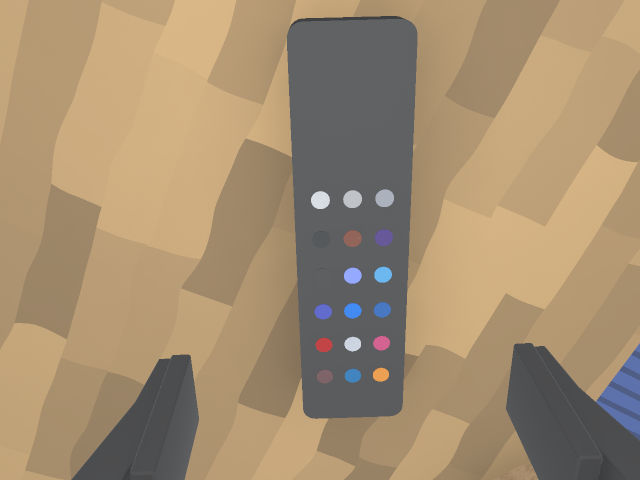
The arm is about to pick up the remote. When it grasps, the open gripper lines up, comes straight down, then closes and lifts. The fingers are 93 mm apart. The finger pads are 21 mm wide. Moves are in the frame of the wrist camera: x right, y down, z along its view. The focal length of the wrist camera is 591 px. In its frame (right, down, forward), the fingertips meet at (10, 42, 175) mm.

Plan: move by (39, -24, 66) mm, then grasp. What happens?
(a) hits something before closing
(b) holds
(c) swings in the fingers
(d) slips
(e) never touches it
a

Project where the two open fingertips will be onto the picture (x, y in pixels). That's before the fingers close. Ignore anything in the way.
(324, 288) and (551, 281)

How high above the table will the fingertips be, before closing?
13 mm
